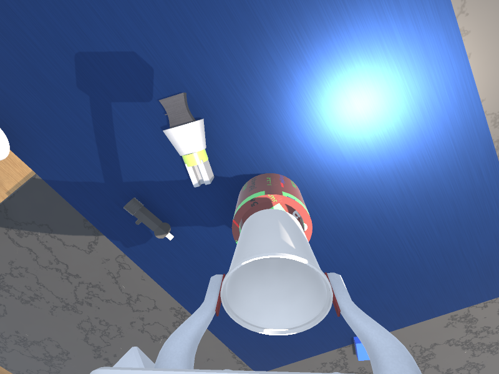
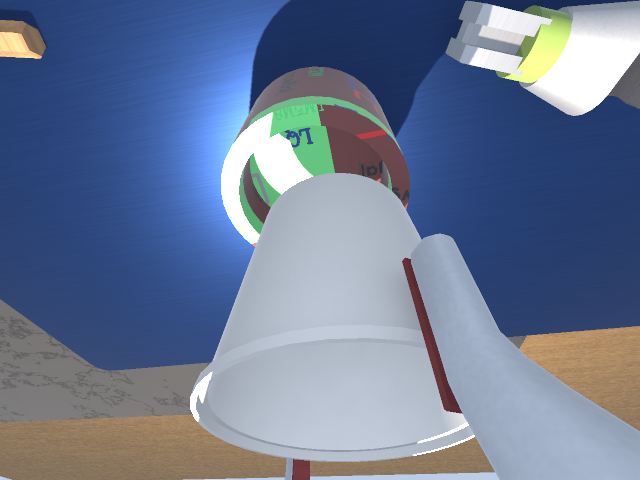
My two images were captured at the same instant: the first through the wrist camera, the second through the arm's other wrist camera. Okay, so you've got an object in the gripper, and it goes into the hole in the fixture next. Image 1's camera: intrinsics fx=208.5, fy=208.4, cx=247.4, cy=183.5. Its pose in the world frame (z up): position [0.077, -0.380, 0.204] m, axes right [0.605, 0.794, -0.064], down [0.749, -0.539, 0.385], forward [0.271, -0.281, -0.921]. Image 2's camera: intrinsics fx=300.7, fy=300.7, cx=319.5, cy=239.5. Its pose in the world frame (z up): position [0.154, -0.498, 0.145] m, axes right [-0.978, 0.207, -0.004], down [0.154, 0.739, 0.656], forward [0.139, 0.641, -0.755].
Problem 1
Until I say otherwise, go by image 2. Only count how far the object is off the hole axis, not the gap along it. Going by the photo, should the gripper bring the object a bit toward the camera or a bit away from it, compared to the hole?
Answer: A bit toward the camera, 2.5 mm.
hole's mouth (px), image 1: (271, 230)
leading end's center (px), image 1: (271, 235)
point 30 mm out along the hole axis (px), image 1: (273, 254)
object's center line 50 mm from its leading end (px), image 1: (274, 290)
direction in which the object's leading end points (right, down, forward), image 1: [0.07, -0.39, 0.92]
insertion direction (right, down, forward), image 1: [0.06, -0.38, 0.92]
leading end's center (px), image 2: (336, 237)
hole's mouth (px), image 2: (315, 201)
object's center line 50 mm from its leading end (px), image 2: (345, 391)
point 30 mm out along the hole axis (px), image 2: (314, 257)
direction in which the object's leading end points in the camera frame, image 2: [0.00, -0.65, 0.76]
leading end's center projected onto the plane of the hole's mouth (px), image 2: (334, 206)
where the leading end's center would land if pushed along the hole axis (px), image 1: (270, 222)
